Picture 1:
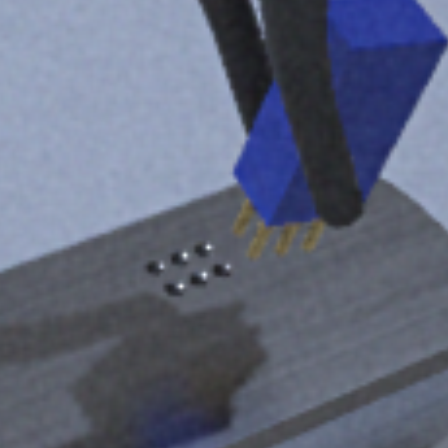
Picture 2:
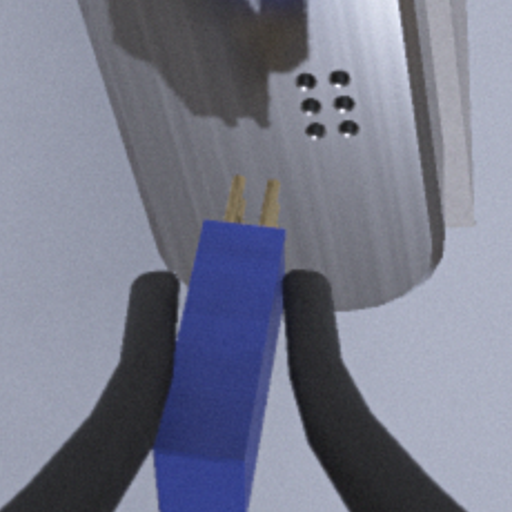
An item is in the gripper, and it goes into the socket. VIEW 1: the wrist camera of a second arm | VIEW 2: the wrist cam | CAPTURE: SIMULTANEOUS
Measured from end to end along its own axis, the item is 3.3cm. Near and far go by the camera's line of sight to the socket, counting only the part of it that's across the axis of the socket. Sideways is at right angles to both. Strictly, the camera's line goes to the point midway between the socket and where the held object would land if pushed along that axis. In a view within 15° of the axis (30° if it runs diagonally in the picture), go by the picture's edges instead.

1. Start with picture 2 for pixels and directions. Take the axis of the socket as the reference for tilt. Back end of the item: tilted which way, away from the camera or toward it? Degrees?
Away from the camera, 4°
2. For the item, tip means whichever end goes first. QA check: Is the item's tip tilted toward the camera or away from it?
The tip is tilted 4° toward the camera.
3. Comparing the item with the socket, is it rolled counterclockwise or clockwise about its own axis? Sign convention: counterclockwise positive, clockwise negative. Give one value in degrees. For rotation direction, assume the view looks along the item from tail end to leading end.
-10
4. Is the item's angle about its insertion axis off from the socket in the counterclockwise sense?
No.
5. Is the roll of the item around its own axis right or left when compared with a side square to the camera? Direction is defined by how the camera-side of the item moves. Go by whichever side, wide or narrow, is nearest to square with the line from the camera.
left
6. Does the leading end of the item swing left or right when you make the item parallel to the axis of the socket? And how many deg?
left, 4°
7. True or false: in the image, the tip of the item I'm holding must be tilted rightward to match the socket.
False
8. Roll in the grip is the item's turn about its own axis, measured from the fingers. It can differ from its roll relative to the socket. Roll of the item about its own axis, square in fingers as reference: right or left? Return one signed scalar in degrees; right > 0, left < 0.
-1
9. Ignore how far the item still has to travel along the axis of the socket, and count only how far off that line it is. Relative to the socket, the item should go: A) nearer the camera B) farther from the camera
A
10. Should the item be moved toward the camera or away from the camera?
toward the camera
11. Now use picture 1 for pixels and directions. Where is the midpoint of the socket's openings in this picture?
(188, 268)
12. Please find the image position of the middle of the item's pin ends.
(272, 239)
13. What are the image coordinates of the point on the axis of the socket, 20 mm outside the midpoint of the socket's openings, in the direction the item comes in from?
(224, 143)
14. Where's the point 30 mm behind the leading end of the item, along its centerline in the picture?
(369, 42)
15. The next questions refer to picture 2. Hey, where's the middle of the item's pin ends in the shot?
(256, 203)
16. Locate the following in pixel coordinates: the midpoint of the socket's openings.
(327, 105)
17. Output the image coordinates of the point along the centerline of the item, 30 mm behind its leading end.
(206, 457)
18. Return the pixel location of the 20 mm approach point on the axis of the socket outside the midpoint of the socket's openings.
(318, 244)
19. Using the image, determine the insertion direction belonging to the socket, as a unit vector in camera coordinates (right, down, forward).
[0.09, -0.69, 0.72]
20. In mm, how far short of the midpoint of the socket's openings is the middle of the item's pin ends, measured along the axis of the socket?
10.5 mm
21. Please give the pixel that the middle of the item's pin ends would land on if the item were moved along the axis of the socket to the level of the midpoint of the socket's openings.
(264, 134)
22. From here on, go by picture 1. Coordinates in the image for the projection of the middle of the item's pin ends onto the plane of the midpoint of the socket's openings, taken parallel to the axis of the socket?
(251, 303)
